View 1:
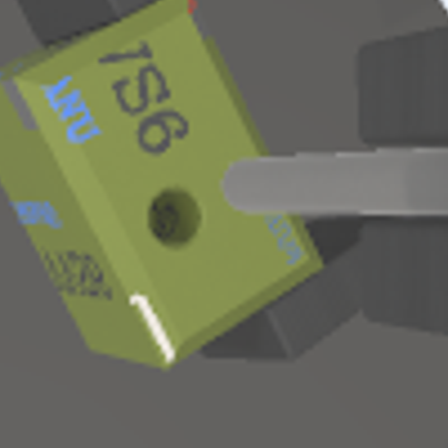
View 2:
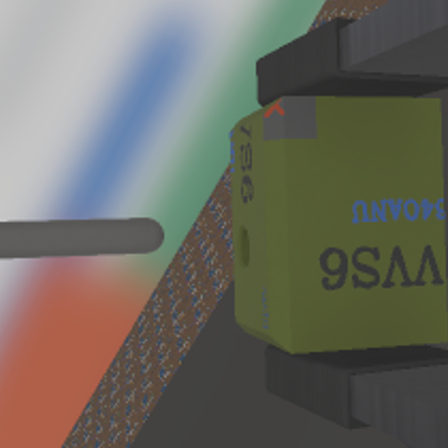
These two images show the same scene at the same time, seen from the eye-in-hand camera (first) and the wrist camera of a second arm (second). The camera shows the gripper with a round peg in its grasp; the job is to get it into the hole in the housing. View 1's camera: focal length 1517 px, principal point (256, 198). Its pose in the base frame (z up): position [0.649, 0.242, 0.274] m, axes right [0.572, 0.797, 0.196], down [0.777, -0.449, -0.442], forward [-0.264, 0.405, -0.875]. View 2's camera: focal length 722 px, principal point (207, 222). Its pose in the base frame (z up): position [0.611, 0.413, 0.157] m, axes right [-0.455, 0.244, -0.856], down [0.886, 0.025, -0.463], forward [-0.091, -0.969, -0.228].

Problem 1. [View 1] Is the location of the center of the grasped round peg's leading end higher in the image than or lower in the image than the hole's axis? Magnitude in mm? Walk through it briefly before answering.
Leading end at (237, 185), hole at (177, 217)
Gap along the axis ≈ 13.3 mm
Pushed straight in, it lands at (186, 186)
Its miss has a component of 30.9 px up in the image
Scale that way ≈ 9.01 px/mm
Offset = 30.9 / 9.01 = 3.4 mm
=> 3.4 mm higher
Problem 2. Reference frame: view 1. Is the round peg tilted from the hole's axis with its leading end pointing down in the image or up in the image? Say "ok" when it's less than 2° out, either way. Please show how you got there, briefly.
Leading end at (237, 185)
30 mm back along its center line: (388, 182)
If it were straight, that would be at (388, 182)
The difference has a component of 0.0 px up in the image
At about 11.7 px/mm, that's 0.0 / 11.7 = 0.0 mm
Its tail end leans asin(0.0 / 30) = 0° that way
=> ok
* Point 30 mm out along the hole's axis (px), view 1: (304, 220)
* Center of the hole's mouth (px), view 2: (243, 247)
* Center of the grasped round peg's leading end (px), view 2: (163, 235)
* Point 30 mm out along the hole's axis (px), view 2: (52, 254)
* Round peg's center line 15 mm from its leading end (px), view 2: (63, 238)
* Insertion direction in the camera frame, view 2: [0.97, -0.03, 0.23]
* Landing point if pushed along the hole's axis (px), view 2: (247, 232)
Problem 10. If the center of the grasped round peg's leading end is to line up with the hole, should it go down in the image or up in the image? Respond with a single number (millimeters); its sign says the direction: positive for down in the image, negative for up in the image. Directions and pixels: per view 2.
2.4
